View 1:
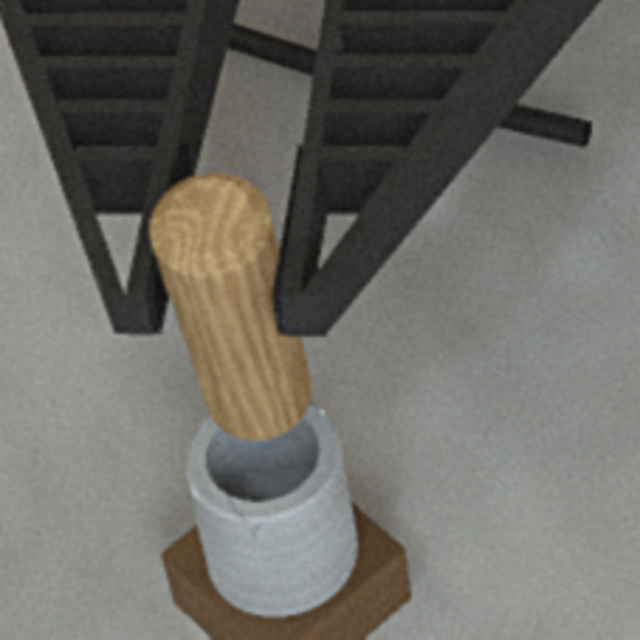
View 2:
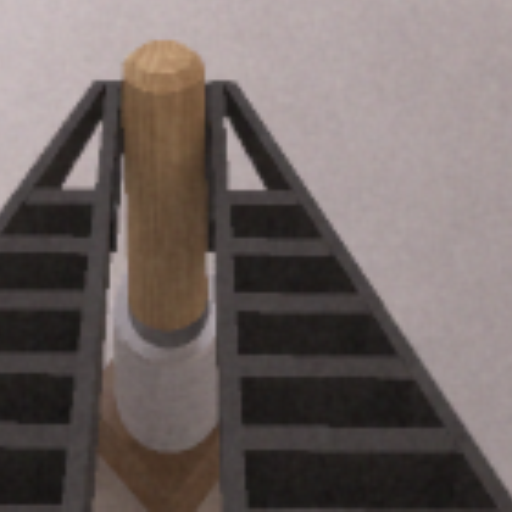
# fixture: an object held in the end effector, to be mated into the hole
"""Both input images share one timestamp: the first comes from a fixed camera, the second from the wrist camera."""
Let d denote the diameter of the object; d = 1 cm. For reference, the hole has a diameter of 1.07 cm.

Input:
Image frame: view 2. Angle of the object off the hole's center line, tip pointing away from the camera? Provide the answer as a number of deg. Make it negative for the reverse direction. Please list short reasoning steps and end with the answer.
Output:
If it were straight, the object would be seen about 35° from end-on
It's seen about 46° from end-on
Its top leans 46 - 35 = 11° away from the camera, so its tip points toward the camera
=> -11

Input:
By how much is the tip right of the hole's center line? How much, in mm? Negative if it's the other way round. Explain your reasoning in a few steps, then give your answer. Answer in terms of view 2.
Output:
Tip at [168, 305], hole at [168, 305]
Gap along the axis ≈ 4.4 mm
Pushed straight in, it lands at [168, 330]
Its miss has a component of 0.6 px left
Scale that way ≈ 7.76 px/mm
Offset = 0.6 / 7.76 = 0.1 mm
=> -0.1

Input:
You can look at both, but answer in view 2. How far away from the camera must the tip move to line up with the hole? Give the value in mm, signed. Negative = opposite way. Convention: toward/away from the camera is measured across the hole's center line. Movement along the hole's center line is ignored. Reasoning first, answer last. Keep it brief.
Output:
View 2: tip at [168, 305], hole at [168, 305]
View 1: tip at [261, 398], hole at [262, 453]
Let g be the gap along the axis, d the offset away from view 2's camera, and s the offset to the right in view 2
s ≈ -0.1 mm
In view 2 it looks 0.0 mm out along the axis: 0.58 g + 0.82 d = 0.0
In view 1 it looks 5.0 mm out along the axis: 0.6 g - 0.77 d + 0.21 s = 5.0
Solving: g = 4.4 mm, d = -3.1 mm
=> 3.1

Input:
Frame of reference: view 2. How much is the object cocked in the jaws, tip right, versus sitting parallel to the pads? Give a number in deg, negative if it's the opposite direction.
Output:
1
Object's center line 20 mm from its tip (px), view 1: [230, 295]
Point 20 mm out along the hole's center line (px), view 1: [234, 318]
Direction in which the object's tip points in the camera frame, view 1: [0.07, 0.59, 0.80]
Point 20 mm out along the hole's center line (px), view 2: [167, 189]
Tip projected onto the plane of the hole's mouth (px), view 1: [266, 426]

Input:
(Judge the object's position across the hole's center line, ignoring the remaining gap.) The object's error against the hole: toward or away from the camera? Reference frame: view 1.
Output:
Away

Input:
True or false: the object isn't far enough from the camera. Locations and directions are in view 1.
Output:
False
